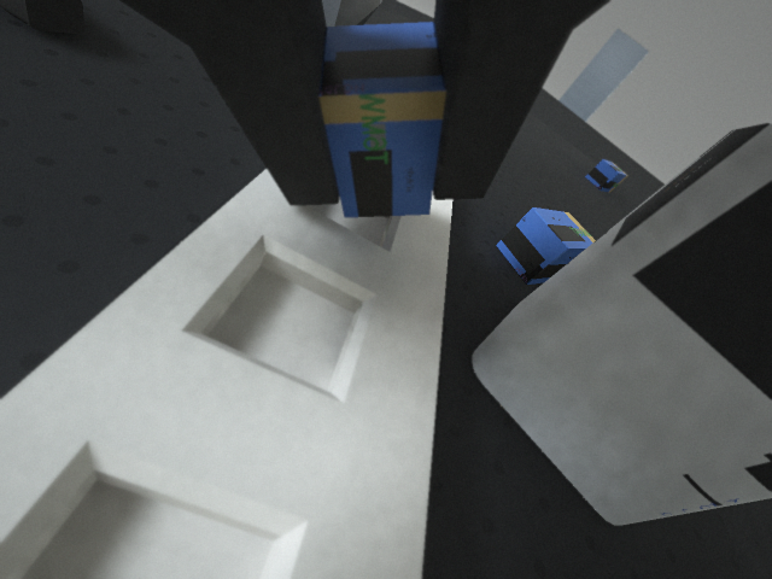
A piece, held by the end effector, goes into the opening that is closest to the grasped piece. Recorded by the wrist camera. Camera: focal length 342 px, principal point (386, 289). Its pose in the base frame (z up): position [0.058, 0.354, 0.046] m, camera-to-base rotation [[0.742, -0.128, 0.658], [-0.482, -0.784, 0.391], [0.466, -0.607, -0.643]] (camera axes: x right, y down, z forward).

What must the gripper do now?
Swing the piece's upper end 23° right and 24° away from the camera, pivoting on its tip. Twist it 17° clockwise, as seen from its upper end. Move the piece 3.5 mm left and 1.4 mm toward the camera. Then push it straight in.
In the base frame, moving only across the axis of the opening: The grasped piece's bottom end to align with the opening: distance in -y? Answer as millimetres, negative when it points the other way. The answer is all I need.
-1.6
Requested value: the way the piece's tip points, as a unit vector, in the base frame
[0.55, -0.02, -0.84]
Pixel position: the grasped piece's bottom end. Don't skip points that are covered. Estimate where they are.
(385, 185)
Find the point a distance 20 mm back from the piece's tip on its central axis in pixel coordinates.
(382, 87)
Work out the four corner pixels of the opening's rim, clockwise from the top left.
(332, 164), (398, 203), (384, 244), (304, 198)
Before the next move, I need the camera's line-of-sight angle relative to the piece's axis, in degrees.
44°
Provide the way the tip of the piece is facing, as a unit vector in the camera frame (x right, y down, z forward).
[0.03, 0.46, 0.89]
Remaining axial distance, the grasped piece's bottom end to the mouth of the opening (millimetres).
5.7 mm
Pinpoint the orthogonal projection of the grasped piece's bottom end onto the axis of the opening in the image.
(368, 178)
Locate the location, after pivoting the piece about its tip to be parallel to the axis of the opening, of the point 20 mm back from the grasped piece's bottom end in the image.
(443, 87)
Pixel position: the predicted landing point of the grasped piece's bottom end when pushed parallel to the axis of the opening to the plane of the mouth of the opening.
(373, 207)
